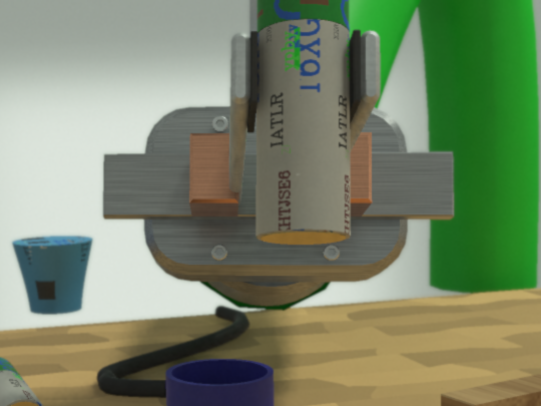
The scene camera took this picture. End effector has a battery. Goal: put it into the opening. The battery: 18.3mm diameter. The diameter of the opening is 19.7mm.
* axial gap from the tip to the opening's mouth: 27.4 mm
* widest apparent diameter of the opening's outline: 96 px
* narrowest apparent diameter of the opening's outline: 24 px
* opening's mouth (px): (219, 371)
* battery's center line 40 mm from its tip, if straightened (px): (301, 28)
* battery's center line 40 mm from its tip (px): (302, 39)
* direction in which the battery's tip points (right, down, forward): [-0.01, 1.00, -0.09]
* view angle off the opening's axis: 75.5 degrees
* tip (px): (302, 238)
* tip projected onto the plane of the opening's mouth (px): (303, 374)
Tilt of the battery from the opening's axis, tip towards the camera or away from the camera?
towards
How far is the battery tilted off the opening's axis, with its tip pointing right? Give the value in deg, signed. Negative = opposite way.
-1.0
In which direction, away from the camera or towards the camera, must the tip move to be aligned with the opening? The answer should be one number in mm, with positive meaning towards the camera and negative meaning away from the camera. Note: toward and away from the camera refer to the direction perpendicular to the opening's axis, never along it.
-2.6
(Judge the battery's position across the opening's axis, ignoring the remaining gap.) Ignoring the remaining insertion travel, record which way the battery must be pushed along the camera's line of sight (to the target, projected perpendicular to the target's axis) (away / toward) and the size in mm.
Away, 2.6 mm
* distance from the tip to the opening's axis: 17.2 mm
